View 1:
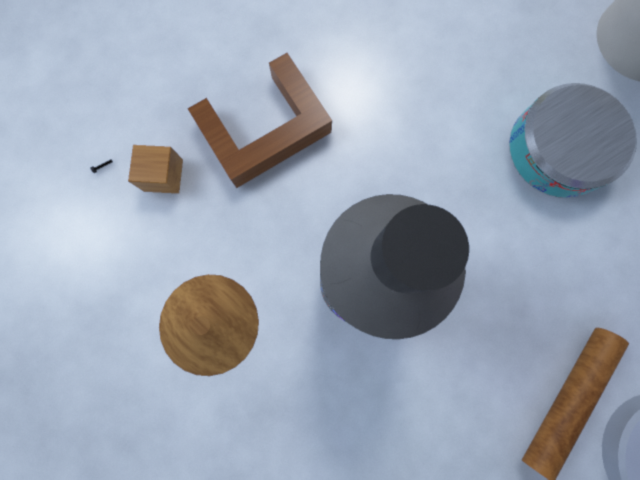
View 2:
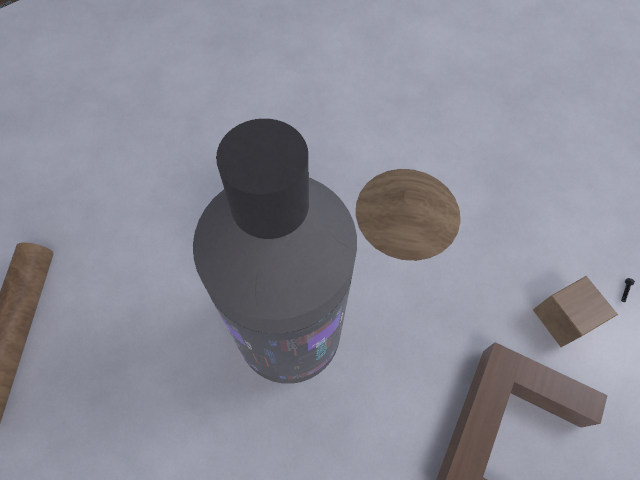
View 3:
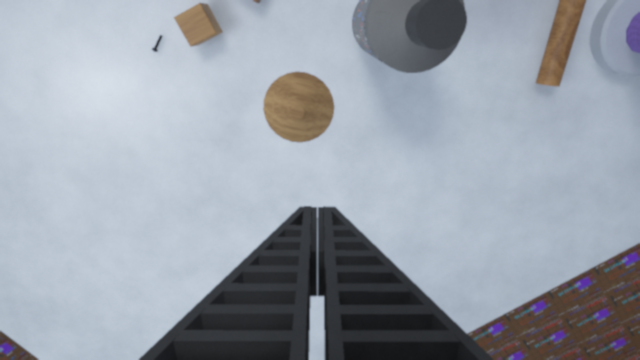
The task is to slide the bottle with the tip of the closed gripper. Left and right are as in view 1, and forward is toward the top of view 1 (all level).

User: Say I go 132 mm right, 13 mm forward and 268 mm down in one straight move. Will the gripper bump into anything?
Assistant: Yes
